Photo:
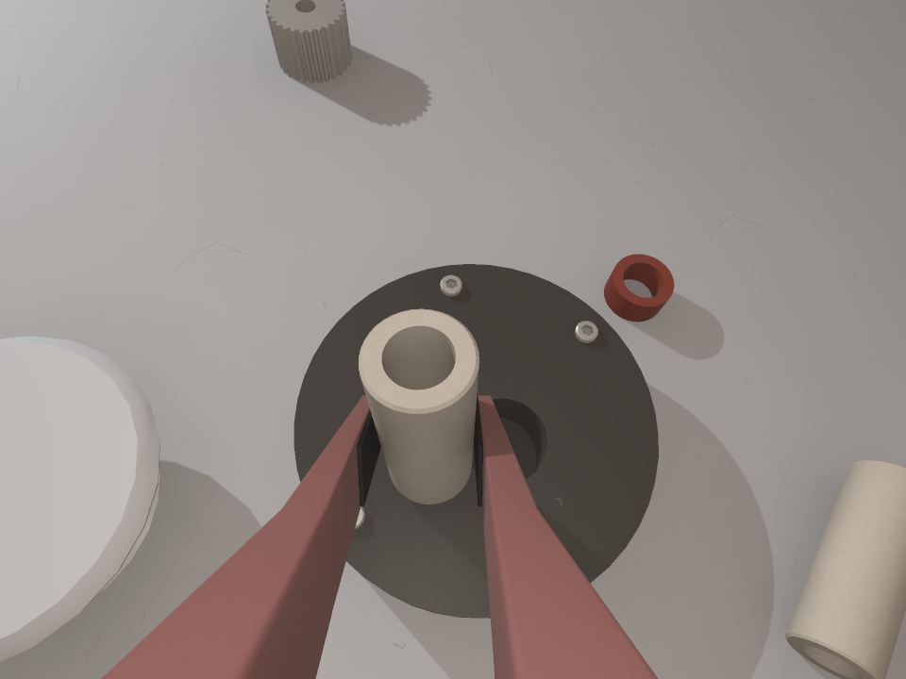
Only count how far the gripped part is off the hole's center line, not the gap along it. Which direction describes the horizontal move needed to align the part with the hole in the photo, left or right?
Right
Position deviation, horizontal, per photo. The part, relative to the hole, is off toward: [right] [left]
Left
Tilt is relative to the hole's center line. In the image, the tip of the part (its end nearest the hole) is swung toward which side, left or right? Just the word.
right
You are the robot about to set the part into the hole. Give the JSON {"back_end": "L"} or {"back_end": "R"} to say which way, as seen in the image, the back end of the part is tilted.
{"back_end": "L"}
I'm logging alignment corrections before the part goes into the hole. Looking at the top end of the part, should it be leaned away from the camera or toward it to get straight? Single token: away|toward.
toward
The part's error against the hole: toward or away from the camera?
Toward
